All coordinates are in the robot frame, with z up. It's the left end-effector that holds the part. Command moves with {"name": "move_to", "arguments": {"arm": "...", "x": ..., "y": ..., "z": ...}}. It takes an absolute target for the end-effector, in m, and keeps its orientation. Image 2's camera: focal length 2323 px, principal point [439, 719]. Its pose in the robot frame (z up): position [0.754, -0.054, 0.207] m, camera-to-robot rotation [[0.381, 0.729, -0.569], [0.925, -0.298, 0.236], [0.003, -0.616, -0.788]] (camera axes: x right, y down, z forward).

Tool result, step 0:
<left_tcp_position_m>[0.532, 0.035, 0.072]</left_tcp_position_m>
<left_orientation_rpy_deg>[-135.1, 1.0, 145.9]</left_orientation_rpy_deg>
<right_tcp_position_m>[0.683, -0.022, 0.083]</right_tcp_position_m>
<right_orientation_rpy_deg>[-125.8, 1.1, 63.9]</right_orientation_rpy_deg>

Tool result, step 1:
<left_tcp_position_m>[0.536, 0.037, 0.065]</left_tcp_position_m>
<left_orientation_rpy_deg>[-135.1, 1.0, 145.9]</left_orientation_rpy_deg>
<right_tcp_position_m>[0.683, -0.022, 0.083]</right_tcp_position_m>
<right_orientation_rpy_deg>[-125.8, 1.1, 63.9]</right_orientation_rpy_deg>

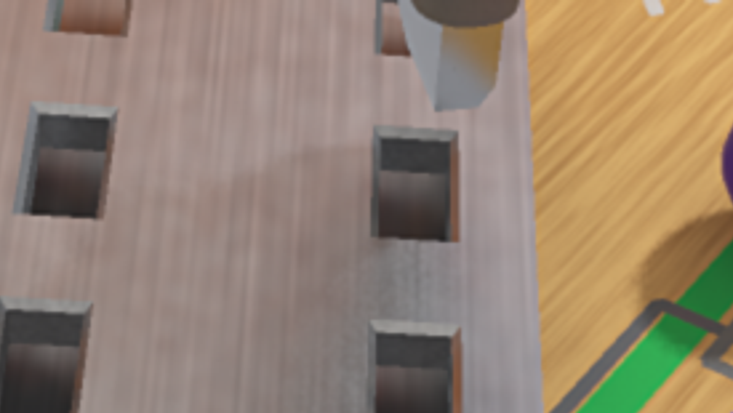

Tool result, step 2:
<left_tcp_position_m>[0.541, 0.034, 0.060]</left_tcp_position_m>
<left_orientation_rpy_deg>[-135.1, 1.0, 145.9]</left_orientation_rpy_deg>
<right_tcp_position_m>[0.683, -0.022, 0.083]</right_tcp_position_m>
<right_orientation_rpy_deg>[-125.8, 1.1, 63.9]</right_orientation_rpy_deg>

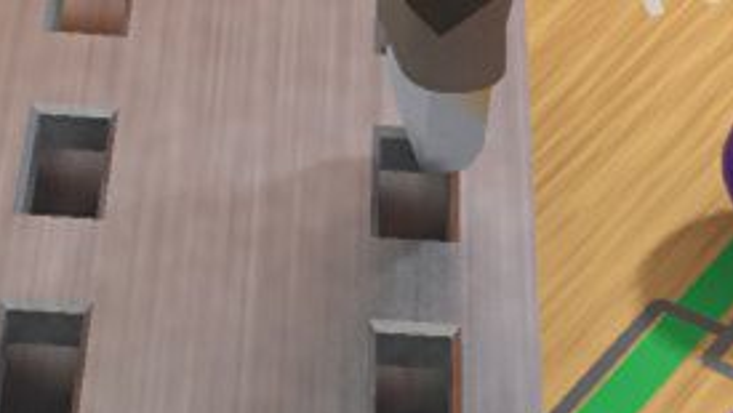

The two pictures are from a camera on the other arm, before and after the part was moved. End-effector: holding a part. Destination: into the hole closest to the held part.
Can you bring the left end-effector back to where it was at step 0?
{"name": "move_to", "arguments": {"arm": "left", "x": 0.532, "y": 0.035, "z": 0.072}}
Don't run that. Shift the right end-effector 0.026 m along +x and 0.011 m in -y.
{"name": "move_to", "arguments": {"arm": "right", "x": 0.709, "y": -0.033, "z": 0.083}}
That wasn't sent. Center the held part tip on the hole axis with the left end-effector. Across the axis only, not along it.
{"name": "move_to", "arguments": {"arm": "left", "x": 0.542, "y": 0.032, "z": 0.060}}
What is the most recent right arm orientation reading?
[-125.8, 1.1, 63.9]
